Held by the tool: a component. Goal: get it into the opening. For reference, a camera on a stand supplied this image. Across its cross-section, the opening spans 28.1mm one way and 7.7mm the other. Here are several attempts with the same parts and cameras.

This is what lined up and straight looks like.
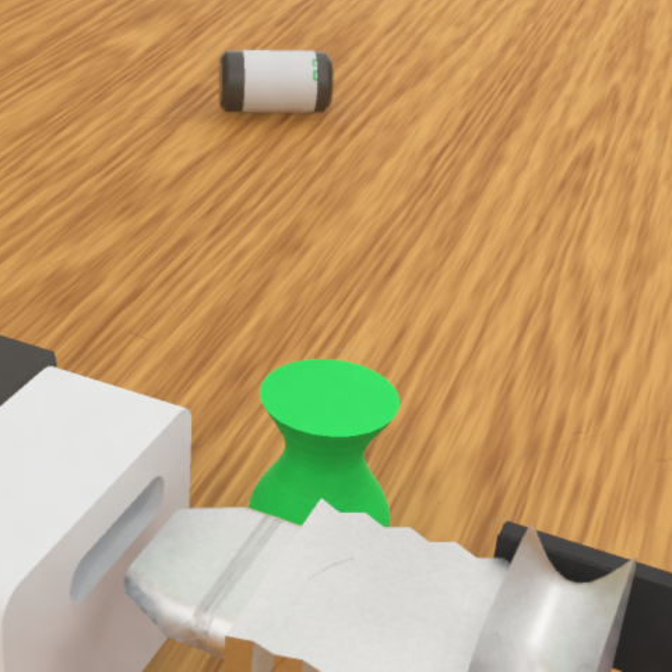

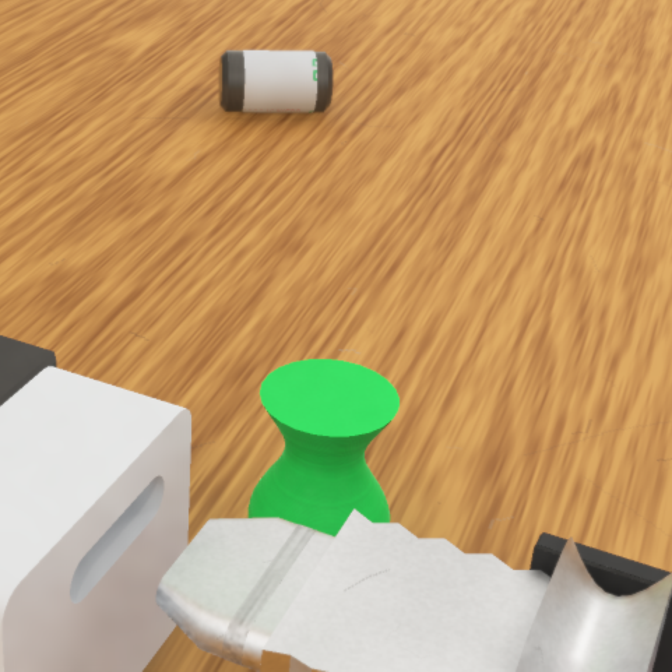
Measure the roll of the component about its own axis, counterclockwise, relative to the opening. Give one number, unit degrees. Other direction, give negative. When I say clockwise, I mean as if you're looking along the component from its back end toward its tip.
0
